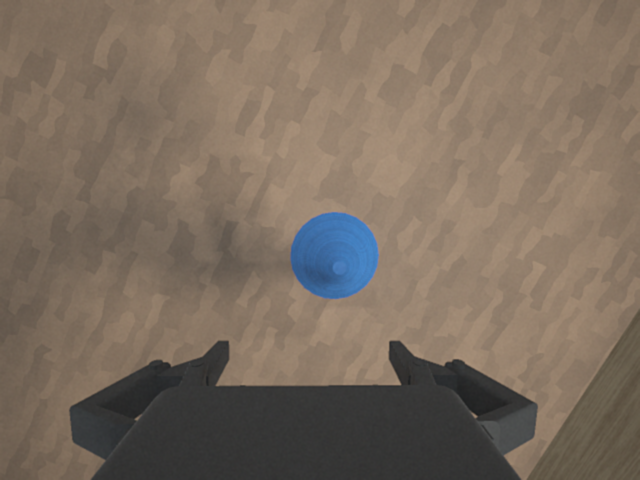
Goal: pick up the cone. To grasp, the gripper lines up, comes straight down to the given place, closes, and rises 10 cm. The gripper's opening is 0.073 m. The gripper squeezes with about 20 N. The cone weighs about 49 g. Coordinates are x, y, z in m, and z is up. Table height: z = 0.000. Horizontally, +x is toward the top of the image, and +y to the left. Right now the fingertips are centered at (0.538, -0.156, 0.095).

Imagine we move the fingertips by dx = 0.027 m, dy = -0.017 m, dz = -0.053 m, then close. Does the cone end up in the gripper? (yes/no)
no

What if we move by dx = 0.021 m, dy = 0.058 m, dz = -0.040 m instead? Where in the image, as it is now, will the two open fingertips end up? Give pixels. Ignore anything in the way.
(145, 282) and (272, 283)

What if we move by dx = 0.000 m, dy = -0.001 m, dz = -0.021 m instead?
(242, 330) and (380, 330)

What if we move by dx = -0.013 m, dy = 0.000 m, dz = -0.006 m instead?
(233, 370) and (384, 370)

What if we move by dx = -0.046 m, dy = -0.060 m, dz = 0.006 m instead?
(361, 449) and (516, 447)

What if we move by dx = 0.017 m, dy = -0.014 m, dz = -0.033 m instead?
(269, 292) and (398, 292)

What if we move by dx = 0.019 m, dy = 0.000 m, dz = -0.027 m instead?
(241, 291) and (377, 291)
